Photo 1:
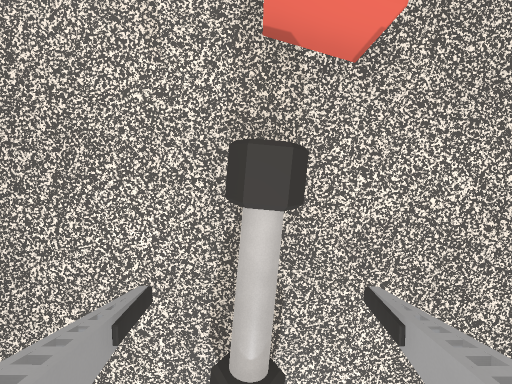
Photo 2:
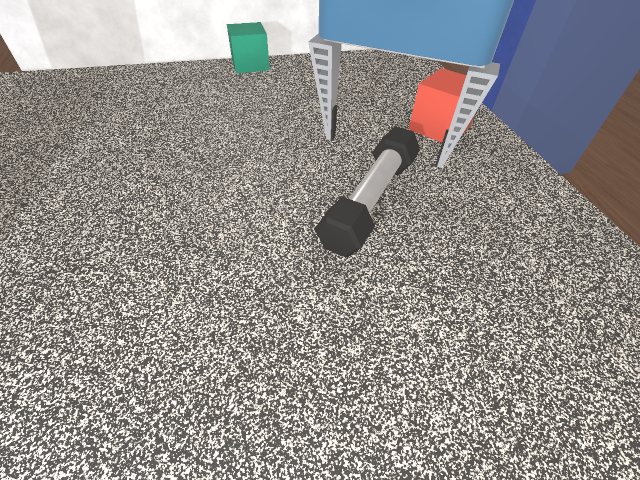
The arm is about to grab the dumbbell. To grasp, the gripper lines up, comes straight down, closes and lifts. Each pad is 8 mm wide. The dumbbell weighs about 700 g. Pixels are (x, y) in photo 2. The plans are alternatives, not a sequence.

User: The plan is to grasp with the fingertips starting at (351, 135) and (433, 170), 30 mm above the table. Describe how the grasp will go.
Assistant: It slips out of the fingers as they lift.

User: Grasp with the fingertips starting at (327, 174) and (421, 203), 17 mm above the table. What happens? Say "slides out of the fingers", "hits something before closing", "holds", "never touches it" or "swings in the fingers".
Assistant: holds

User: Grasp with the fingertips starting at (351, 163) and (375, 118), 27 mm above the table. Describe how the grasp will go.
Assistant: The fingers miss it, and close on air.

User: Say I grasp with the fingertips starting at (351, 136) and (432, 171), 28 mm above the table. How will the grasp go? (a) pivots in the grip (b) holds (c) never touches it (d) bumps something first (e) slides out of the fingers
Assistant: e

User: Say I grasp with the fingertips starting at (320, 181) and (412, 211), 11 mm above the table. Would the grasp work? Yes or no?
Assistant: Yes

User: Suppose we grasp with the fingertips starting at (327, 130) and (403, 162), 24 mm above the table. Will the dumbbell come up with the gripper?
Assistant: No

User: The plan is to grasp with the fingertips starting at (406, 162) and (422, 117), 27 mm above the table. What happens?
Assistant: A finger hits the cube on the way in.

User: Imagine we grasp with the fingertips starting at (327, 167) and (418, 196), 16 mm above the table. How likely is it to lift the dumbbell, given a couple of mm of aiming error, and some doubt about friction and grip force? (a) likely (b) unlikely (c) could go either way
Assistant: a

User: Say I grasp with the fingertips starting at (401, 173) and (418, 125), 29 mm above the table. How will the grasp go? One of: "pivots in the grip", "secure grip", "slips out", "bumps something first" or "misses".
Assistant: slips out

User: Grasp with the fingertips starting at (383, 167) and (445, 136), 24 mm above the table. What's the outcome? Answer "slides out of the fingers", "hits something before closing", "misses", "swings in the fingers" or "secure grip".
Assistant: hits something before closing

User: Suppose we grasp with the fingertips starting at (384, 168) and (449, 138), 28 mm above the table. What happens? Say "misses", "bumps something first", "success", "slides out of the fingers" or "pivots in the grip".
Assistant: bumps something first
